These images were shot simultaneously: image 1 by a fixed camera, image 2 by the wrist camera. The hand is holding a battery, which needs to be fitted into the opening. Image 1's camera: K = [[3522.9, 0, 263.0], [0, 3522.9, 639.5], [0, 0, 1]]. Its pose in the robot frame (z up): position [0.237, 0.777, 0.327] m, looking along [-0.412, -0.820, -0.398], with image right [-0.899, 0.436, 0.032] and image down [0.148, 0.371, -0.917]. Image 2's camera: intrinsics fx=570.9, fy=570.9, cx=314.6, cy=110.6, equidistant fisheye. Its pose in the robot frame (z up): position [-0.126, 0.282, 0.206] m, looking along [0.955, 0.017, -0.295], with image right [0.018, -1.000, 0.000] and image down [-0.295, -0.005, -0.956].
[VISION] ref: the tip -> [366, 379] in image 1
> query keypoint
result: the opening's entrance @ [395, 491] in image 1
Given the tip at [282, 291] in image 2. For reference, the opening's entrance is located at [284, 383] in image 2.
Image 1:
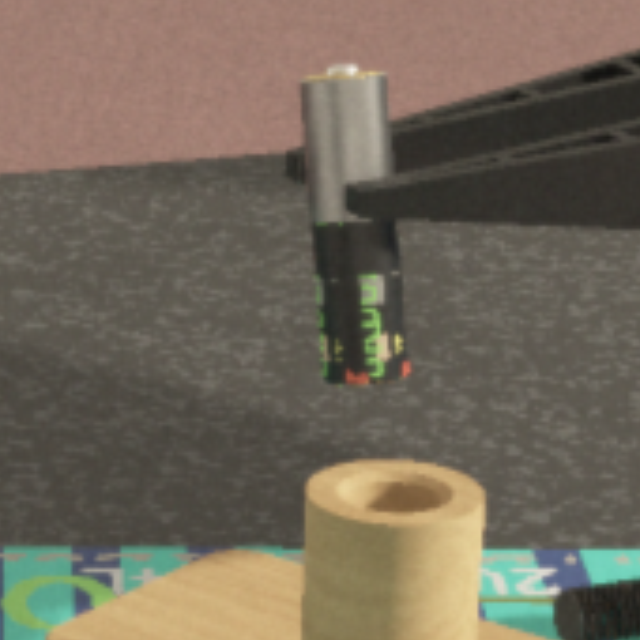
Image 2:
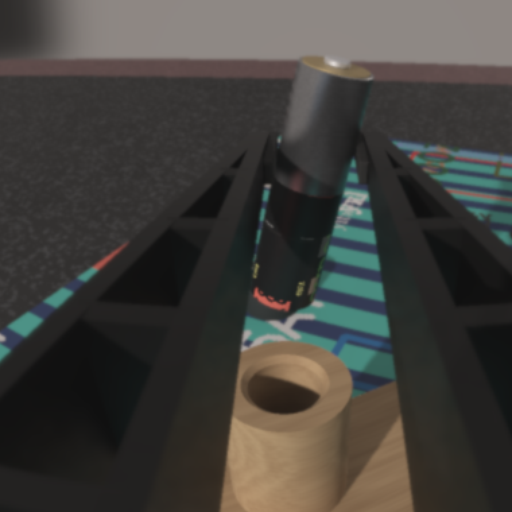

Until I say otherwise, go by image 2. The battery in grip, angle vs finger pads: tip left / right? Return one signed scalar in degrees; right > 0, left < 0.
-12.7
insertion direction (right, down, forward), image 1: [-0.03, 0.92, 0.40]
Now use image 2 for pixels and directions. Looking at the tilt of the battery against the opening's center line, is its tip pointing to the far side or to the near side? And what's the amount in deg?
0.1° to the near side
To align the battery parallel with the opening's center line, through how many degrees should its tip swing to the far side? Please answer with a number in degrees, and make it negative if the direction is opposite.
0.1
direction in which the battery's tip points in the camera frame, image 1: [0.09, 0.97, 0.22]
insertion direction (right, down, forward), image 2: [0.00, 0.96, 0.29]
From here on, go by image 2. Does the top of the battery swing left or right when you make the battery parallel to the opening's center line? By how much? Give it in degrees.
12.8° left
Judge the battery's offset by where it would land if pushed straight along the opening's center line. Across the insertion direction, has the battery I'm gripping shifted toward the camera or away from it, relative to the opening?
It has shifted away from the camera.
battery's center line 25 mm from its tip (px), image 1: [354, 228]
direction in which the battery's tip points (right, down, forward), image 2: [-0.22, 0.94, 0.27]
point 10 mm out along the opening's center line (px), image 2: [283, 350]
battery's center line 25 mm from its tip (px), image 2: [307, 188]
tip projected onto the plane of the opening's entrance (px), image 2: [284, 363]
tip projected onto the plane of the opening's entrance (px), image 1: [361, 497]
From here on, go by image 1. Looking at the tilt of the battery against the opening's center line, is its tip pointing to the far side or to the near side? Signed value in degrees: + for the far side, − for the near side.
-10.6
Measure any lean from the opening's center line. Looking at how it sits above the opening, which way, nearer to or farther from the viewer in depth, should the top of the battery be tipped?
Toward the viewer
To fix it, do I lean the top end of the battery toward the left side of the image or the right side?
Right side
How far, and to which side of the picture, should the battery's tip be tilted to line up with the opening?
7.2° to the left
